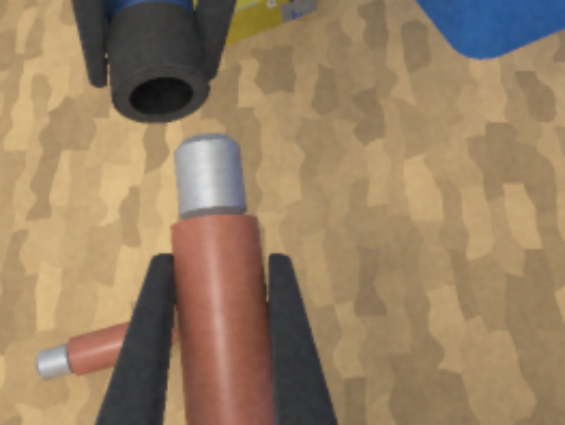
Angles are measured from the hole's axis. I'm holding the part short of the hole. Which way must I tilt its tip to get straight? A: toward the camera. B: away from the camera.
B

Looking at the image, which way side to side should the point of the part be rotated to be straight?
Left

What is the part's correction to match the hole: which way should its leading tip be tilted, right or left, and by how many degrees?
Left, 4 degrees

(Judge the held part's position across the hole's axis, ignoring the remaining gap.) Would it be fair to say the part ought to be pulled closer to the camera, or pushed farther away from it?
pushed

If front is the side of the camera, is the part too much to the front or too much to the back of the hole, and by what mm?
Too much to the front, 1.5 mm.

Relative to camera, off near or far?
Near

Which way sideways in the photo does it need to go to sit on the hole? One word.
left

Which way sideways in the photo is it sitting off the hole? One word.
right
